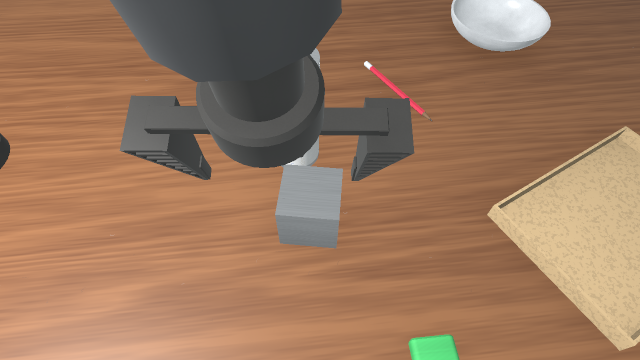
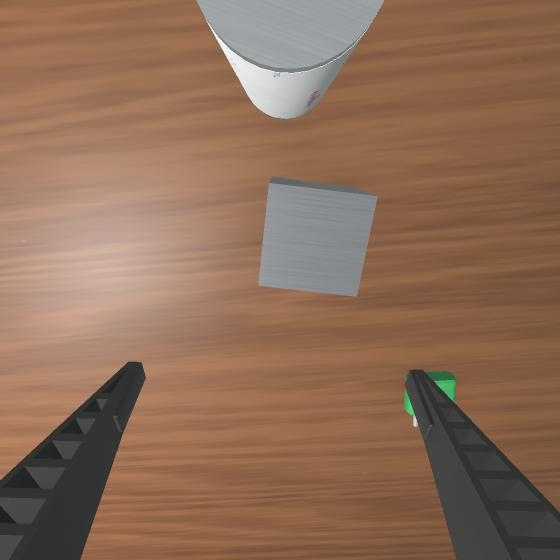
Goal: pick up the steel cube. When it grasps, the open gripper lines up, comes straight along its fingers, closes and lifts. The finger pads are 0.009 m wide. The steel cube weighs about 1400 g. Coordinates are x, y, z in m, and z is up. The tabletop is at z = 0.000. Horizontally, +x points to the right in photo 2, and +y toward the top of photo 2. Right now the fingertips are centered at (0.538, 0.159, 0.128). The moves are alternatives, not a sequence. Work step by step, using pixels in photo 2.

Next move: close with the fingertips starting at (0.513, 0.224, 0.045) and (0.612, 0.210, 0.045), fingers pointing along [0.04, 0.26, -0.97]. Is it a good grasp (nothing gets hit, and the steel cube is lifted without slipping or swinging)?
Open fingertips: (231, 182) and (410, 208)
Their height above the table: 0.045 m
Way in: clear.
The fingers overlap it by 0.013 m from their tips.
Width at the pads: 0.056 m
Once gripped, the pads press on it head-on.
Weight: about 1400 g
Center of mass: (311, 232)
That's more twist than the pads can resist.
Answer: No.

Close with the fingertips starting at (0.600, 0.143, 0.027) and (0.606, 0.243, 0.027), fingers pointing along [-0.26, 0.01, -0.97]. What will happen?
Open fingertips: (370, 305) and (394, 146)
Their height above the table: 0.027 m
Way in: clear.
Between the pads: nothing. They close 0.010 m to the side of it.
Answer: The fingers miss it, and close on air.

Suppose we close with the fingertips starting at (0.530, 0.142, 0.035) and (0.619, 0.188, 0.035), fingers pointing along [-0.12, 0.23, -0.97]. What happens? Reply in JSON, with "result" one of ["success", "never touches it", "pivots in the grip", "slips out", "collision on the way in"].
Open fingertips: (266, 311) and (411, 242)
Their height above the table: 0.035 m
Way in: clear.
The fingers overlap it by 0.023 m from their tips.
They meet a corner or a slope.
That's too steep for friction to hold.
Answer: {"result": "slips out"}

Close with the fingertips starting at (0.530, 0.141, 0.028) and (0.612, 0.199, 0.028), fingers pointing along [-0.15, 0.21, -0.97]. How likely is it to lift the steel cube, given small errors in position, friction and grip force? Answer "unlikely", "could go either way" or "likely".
Open fingertips: (266, 309) and (397, 222)
Their height above the table: 0.028 m
Way in: clear.
The fingers overlap it by 0.031 m from their tips.
They meet a corner or a slope.
That's too steep for friction to hold.
Answer: unlikely

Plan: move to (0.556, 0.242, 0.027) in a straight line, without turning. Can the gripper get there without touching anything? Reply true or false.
Path of the gripper's tip: (275, 373) to (308, 148)
Height above the table: 0.128 m to 0.027 m
Nothing is in the way.
Answer: true
